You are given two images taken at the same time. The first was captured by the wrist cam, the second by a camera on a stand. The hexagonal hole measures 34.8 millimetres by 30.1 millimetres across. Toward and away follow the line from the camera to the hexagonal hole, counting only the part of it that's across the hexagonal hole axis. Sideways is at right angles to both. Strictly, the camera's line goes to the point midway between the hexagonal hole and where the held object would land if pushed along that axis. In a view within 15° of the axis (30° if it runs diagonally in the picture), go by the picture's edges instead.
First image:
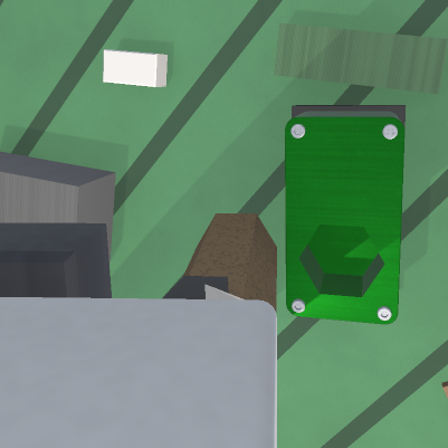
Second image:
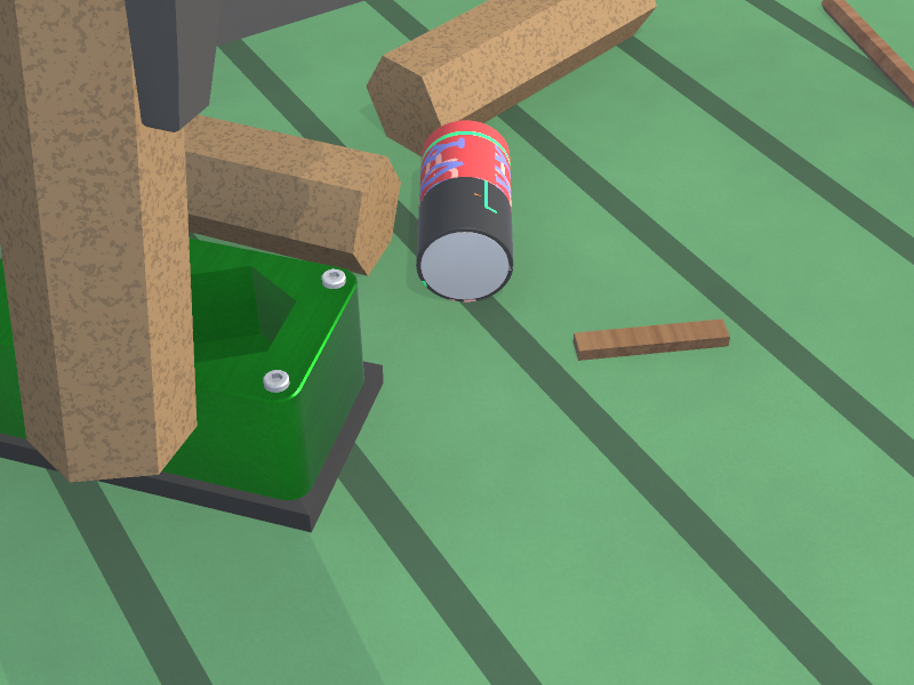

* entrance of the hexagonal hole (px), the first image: (341, 261)
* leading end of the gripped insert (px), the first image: (236, 246)
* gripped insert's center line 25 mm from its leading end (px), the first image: (230, 272)
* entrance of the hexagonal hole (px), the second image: (220, 312)
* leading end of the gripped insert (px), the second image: (112, 432)
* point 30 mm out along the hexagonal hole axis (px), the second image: (203, 208)
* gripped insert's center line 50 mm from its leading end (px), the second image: (94, 218)
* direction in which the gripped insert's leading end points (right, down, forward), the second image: [-0.07, 0.83, 0.56]
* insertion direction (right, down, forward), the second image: [0.00, 0.73, 0.69]
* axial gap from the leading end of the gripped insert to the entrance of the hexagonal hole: 3.2 mm
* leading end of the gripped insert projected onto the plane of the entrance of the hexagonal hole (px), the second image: (115, 442)
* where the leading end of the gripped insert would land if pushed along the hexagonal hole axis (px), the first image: (238, 244)
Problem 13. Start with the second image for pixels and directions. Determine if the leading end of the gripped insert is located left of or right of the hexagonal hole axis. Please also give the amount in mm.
left, 27.5 mm
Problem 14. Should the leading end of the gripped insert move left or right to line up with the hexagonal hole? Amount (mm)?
right, 27.5 mm
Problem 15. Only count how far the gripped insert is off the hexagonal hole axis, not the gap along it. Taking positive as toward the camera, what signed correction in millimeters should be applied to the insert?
-33.4 mm
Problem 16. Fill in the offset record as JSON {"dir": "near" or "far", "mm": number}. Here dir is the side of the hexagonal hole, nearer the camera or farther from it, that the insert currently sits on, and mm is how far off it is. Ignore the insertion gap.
{"dir": "near", "mm": 33.4}
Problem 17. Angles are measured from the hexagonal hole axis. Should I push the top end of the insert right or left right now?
Left
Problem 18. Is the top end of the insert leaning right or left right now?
Right
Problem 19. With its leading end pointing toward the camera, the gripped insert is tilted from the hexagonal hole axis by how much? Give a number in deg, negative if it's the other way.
8
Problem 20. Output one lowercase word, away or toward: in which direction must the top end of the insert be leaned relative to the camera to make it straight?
toward
